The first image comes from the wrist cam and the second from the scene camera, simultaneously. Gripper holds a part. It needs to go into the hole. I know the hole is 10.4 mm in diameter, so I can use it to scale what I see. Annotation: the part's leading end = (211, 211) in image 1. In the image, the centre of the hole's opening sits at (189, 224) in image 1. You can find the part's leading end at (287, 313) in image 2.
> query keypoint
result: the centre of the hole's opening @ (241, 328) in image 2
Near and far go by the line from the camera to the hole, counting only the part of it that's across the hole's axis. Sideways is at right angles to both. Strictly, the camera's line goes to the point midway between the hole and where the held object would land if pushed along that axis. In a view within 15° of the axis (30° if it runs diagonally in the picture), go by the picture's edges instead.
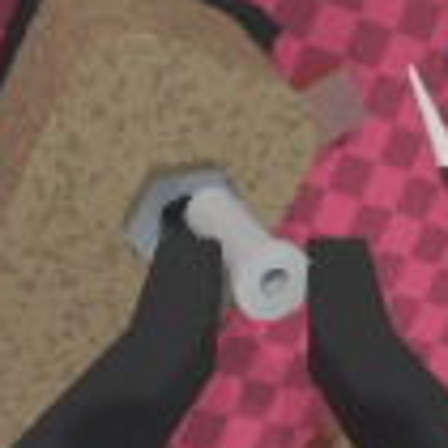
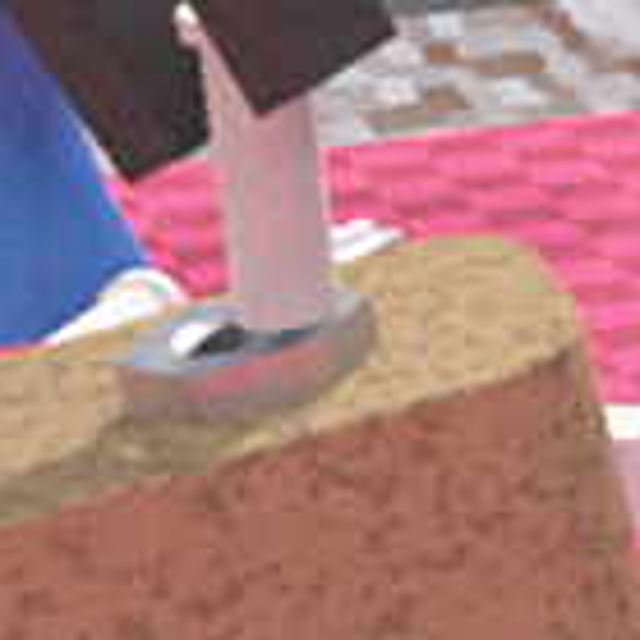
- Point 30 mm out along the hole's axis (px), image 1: (239, 330)
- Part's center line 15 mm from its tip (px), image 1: (243, 248)
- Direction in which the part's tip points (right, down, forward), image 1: [-0.40, -0.32, 0.86]
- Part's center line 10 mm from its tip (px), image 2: (274, 200)
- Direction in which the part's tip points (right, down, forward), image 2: [0.09, 0.95, 0.29]
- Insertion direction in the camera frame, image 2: [0.22, 0.93, 0.28]
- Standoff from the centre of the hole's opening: 0.8 mm
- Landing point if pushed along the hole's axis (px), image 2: (289, 321)
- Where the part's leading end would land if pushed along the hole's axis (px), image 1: (210, 208)
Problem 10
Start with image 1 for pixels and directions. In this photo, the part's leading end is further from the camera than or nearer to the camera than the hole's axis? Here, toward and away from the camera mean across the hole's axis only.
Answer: Nearer
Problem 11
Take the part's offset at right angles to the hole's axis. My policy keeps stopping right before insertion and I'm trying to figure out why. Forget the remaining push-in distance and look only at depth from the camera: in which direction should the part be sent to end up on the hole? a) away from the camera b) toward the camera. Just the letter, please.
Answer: a
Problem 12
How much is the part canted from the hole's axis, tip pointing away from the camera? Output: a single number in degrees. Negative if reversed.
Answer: 3.6
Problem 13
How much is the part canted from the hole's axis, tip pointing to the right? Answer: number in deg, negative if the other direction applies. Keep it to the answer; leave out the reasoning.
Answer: -6.9
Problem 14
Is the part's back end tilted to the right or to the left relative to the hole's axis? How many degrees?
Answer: 6.9° right
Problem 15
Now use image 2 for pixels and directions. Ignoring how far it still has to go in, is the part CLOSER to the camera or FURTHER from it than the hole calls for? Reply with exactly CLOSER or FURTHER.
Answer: CLOSER
